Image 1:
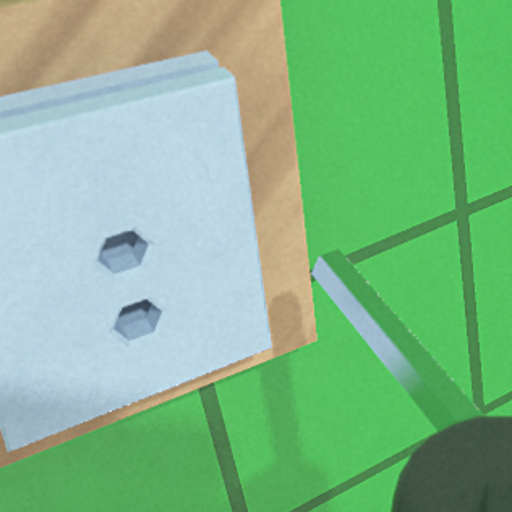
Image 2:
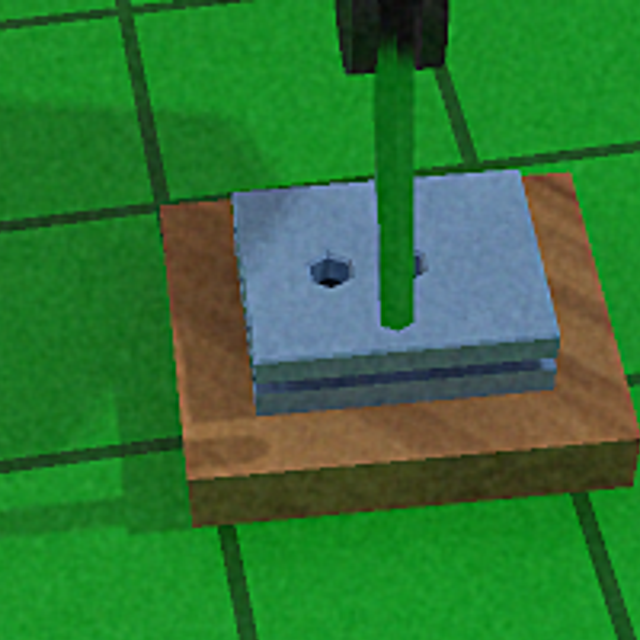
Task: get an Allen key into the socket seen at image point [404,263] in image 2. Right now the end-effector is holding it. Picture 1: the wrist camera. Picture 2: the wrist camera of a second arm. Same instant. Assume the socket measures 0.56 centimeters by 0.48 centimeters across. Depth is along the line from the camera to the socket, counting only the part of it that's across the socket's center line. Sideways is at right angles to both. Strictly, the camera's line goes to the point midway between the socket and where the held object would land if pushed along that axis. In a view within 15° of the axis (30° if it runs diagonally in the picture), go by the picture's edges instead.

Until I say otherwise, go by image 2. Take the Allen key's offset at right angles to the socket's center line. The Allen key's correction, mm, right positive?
0.7 mm
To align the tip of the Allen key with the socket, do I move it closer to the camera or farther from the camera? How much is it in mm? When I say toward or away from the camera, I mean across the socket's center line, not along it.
Farther, 20.0 mm
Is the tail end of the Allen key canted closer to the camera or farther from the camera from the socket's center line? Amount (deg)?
0°
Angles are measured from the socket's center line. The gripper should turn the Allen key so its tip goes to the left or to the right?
So the tip goes to the left.
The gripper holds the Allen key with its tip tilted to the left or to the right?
The tip is tilted to the right.
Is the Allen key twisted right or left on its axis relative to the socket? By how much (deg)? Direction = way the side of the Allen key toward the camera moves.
0°
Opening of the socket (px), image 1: (124, 254)
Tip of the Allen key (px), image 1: (329, 265)
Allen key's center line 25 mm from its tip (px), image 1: (440, 398)
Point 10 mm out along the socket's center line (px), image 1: (152, 301)
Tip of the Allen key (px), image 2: (396, 319)
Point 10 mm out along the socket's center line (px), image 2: (406, 198)
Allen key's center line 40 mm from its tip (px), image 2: (392, 6)
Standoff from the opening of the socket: 9.4 mm
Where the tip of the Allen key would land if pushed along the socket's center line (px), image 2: (394, 378)
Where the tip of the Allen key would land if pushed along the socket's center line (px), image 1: (295, 227)
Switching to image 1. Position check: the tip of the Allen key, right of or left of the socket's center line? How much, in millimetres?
Right, 16.8 mm
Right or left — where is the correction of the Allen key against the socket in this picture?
Left
